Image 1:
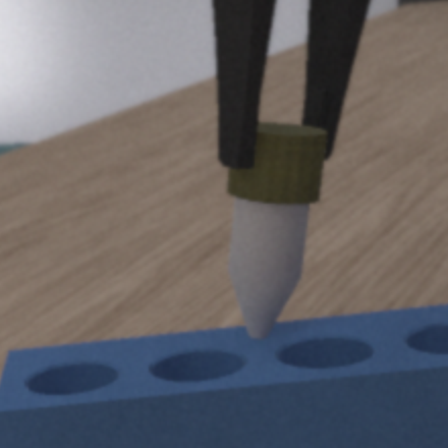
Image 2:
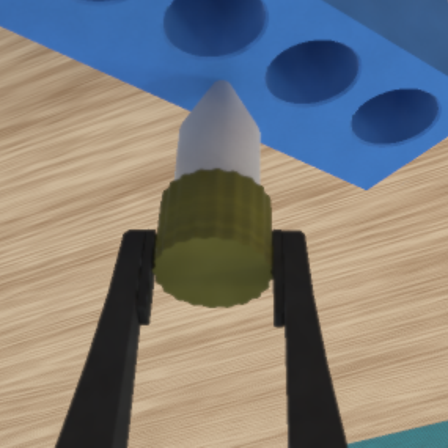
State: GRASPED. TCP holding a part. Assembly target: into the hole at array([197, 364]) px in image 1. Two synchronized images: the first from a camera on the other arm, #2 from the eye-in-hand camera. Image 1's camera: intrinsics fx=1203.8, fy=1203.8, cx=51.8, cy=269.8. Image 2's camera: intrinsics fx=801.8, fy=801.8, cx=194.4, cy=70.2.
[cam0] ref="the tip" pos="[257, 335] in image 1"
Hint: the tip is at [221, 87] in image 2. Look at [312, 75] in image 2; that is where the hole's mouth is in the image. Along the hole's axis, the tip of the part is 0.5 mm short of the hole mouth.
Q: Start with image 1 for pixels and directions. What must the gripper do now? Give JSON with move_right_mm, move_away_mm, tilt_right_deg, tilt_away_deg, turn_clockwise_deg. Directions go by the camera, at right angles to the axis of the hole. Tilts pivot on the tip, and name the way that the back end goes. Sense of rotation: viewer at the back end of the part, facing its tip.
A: {"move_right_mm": -12.3, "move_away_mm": -12.5, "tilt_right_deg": -11, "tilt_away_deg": -1, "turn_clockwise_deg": 0}
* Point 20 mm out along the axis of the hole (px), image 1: [187, 265]
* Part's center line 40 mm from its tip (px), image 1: [278, 140]
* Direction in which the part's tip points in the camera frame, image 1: [-0.06, 0.97, 0.25]
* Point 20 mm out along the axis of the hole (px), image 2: [334, 159]
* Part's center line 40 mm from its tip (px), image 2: [213, 261]
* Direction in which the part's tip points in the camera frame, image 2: [0.06, -0.65, 0.75]
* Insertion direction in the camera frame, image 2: [-0.09, -0.73, 0.67]
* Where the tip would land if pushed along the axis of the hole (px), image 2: [221, 85]
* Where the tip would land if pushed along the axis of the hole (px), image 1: [258, 338]
